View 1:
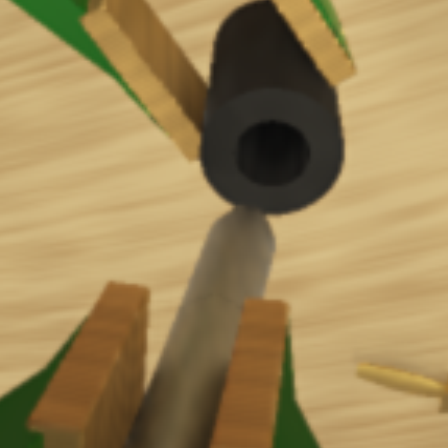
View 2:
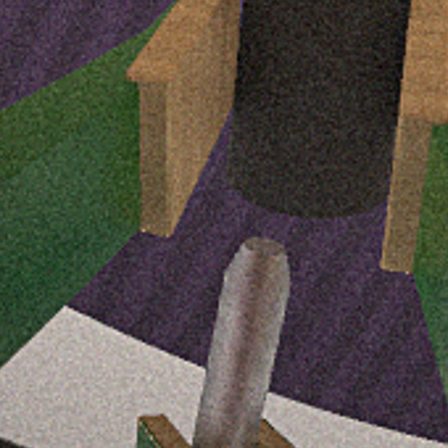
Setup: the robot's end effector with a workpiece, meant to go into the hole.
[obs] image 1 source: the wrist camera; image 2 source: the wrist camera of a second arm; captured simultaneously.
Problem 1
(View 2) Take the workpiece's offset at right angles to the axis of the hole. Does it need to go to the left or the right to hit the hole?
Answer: right
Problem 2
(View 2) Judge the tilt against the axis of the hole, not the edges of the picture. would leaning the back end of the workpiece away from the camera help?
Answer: yes
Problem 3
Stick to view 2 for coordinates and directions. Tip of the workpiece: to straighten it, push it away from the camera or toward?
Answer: Toward
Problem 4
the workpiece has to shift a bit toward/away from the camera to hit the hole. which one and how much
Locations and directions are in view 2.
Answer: toward, 2.7 mm
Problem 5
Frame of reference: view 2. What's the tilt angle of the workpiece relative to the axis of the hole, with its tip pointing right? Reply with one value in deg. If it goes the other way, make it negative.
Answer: 4
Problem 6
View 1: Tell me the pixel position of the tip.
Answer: (247, 223)
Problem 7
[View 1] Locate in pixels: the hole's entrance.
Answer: (272, 154)
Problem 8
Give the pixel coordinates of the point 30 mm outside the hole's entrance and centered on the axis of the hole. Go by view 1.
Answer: (272, 245)
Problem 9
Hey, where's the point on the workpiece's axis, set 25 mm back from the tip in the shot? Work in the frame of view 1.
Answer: (223, 300)
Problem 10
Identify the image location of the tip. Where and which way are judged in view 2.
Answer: (264, 246)
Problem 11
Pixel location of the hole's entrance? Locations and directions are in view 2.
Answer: (307, 181)
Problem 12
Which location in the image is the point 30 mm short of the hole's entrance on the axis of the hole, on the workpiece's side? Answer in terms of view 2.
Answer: (290, 321)
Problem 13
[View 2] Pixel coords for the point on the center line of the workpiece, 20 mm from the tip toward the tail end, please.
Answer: (245, 338)
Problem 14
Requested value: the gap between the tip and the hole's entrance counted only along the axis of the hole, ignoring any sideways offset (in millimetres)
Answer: 15.8
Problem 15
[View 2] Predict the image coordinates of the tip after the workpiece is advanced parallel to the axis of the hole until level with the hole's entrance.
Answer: (272, 170)
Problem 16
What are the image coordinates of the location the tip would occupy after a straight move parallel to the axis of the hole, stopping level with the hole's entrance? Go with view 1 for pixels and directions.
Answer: (249, 177)
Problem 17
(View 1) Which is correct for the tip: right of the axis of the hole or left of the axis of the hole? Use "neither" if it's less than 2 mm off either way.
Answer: Left
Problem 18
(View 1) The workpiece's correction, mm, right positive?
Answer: 4.0 mm
